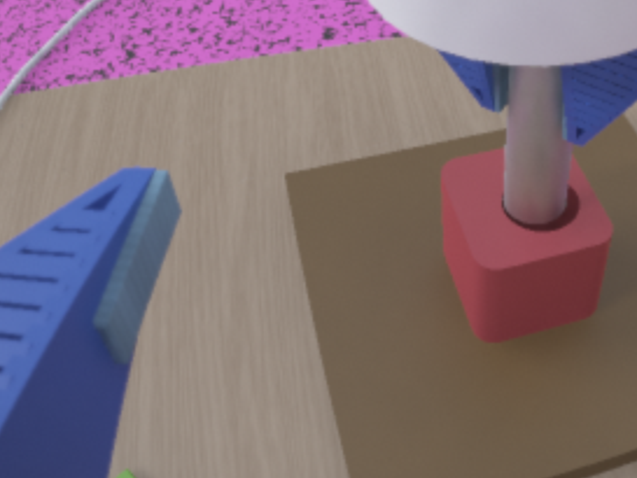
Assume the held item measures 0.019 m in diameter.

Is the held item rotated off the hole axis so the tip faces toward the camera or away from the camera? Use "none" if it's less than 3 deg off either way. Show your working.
If it were straight, the held item would be seen about 43° from end-on
It's seen about 43° from end-on
Its upper end leans 43 - 43 = 0°
Answer: none
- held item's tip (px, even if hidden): [534, 202]
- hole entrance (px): [540, 202]
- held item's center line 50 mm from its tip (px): [545, 72]
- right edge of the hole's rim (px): [579, 205]
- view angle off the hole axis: 43 deg
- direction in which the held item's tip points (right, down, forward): [0.00, 0.76, 0.65]
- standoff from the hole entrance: 0.2 mm
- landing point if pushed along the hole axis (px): [534, 203]
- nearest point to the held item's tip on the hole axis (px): [540, 201]
